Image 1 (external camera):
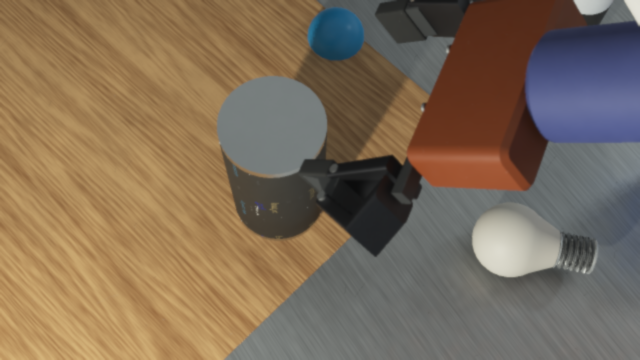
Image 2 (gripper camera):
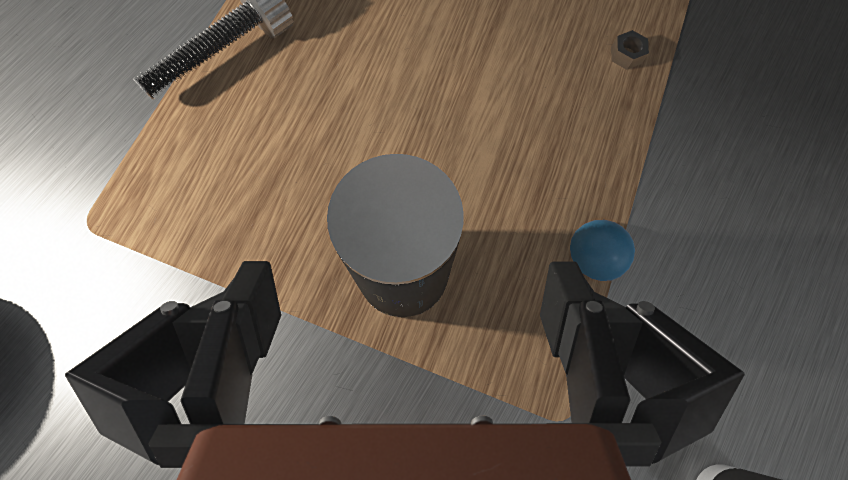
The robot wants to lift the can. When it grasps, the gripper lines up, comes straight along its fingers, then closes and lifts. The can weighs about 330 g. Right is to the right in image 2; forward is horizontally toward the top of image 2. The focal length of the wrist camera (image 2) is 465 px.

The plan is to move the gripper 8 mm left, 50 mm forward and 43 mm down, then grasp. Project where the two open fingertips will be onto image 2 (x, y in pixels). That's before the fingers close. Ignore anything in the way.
(295, 202) and (494, 202)

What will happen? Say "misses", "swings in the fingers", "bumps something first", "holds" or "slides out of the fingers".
slides out of the fingers
